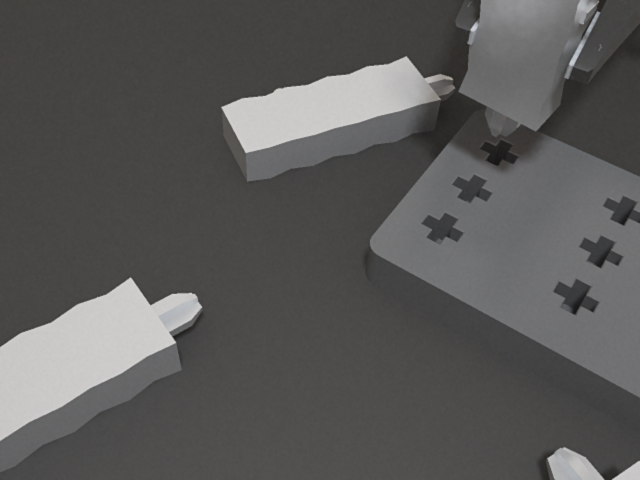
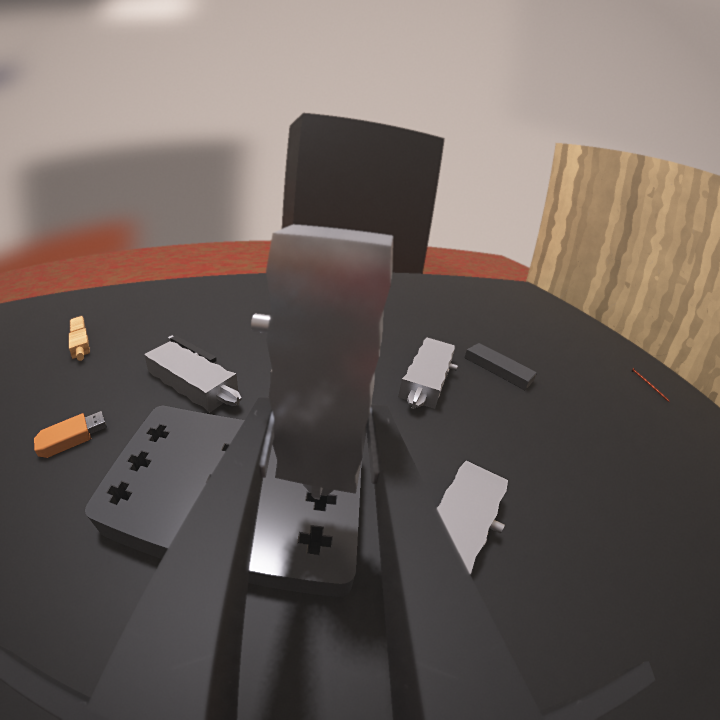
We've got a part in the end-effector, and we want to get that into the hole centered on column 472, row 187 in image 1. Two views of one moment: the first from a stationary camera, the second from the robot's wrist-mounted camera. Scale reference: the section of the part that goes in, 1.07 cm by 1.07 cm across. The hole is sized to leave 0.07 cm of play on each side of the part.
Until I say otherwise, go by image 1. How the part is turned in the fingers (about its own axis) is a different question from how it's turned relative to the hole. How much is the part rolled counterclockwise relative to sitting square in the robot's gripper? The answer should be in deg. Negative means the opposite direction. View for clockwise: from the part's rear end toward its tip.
-10
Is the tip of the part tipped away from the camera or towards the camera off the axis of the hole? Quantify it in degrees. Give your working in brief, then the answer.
Tip at x=498, y=131
30 mm back along its center line: x=523, y=51
If it were straight, that would be at x=523, y=51
The difference has a component of 0.0 px away from the camera
At about 2.19 px/mm, that's 0.0 / 2.19 = 0.0 mm
Its rear end leans asin(0.0 / 30) = 0° that way
Final answer: 0 degrees
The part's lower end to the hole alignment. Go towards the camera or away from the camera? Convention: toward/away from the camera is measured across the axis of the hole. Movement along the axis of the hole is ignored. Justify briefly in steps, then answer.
Image 1: tip at x=498, y=131, hole at x=472, y=187
Image 2: tip at x=318, y=492, hole at x=321, y=498
Let g be the gap along the axis, d the offset away from image 1's camera, and s the offset to the right in image 1
s ≈ 2.8 mm
In image 1 it looks 18.8 mm out along the axis: 0.7 g + 0.71 d - 0.01 s = 18.8
In image 2 it looks 1.9 mm out along the axis: 0.58 g - 0.8 d - 0.14 s = 1.9
Solving: g = 17.2 mm, d = 9.6 mm
Final answer: towards
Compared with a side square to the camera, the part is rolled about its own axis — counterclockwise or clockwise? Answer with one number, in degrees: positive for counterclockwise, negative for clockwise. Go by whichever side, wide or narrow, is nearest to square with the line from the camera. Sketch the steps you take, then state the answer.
Across its tip, its midline runs from x=490, y=126 to x=507, y=135
Square to the camera, that would run from x=489, y=128 to x=508, y=133
So it's rolled about 19° clockwise
Final answer: -19
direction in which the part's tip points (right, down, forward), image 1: [-0.04, 0.62, 0.78]
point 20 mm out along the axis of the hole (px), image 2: x=323, y=466
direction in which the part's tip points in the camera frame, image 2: [-0.11, 0.86, 0.50]
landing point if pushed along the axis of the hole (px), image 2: x=317, y=518
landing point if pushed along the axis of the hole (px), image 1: x=486, y=169
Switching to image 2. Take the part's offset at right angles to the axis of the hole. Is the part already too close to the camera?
Yes
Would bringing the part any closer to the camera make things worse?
Yes
